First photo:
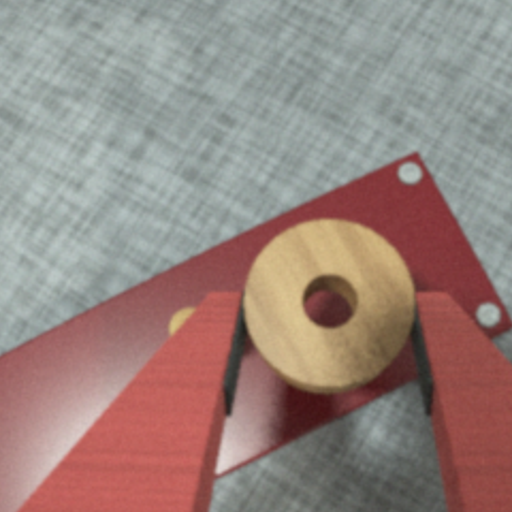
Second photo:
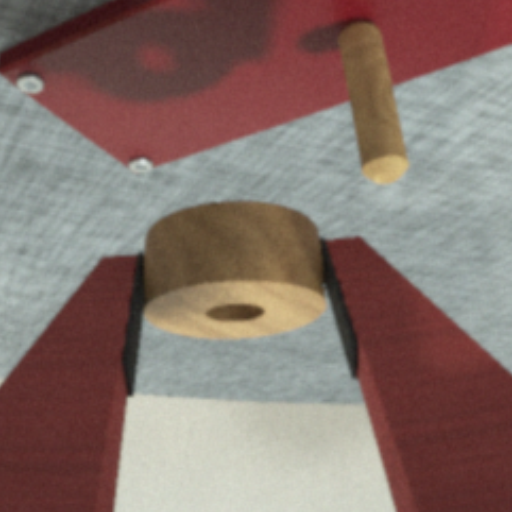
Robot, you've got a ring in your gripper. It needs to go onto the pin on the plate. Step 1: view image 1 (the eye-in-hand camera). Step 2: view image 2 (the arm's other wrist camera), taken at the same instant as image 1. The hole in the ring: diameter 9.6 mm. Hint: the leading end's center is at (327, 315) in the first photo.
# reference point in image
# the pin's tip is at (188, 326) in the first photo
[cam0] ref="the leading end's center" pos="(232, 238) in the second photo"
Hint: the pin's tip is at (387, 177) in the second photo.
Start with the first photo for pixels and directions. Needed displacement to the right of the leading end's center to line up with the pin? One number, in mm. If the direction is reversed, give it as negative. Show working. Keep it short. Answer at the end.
Leading end at (327, 315), pin at (188, 326)
Gap along the axis ≈ 9.0 mm
Pushed straight on, it lands at (326, 324)
Its miss has a component of 138.8 px to the right
Scale that way ≈ 5.02 px/mm
Offset = 138.8 / 5.02 = 27.6 mm
Final answer: -27.6
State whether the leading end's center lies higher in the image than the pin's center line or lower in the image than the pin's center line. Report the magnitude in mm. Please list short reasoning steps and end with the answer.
Leading end at (327, 315), pin at (188, 326)
Gap along the axis ≈ 9.0 mm
Pushed straight on, it lands at (326, 324)
Its miss has a component of 2.9 px toward the top of the picture
Scale that way ≈ 4.97 px/mm
Offset = 2.9 / 4.97 = 0.6 mm
Final answer: 0.6 mm higher
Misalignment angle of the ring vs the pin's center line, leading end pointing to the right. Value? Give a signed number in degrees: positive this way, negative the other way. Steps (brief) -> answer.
Leading end at (327, 315)
10 mm back along its center line: (329, 304)
If it were straight, that would be at (328, 304)
The difference has a component of 1.1 px to the right
At about 5.77 px/mm, that's 1.1 / 5.77 = 0.2 mm
Its tail end leans asin(0.2 / 10) = 1° that way, so its leading end points to the left
Final answer: -1
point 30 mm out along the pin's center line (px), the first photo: (157, 294)
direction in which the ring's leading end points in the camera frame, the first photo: [-0.03, 0.18, 0.98]
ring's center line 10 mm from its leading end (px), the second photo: (234, 294)
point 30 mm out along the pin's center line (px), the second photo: (415, 342)
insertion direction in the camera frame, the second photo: [-0.05, -0.81, 0.58]
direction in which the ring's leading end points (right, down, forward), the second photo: [-0.04, -0.81, 0.58]
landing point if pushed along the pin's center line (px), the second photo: (229, 191)
